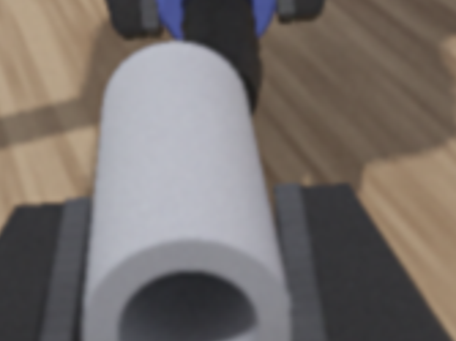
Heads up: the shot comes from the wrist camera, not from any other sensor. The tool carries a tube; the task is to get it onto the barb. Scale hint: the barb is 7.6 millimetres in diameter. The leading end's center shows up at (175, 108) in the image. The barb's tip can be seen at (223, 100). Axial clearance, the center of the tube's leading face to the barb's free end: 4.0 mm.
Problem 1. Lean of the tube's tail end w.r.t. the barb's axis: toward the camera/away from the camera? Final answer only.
toward
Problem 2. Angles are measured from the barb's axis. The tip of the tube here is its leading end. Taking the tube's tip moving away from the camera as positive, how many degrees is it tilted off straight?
5°
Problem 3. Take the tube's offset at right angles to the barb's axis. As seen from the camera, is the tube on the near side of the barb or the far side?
near
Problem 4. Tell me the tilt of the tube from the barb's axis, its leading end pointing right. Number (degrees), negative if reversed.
-2
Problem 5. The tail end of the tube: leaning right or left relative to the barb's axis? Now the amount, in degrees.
right, 2°
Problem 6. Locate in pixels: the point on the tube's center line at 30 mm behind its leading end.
(187, 308)
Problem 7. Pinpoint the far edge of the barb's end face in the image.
(224, 130)
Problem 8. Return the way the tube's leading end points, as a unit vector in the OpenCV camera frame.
[-0.07, -0.38, 0.92]
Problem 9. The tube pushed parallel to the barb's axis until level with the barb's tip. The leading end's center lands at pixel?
(175, 87)
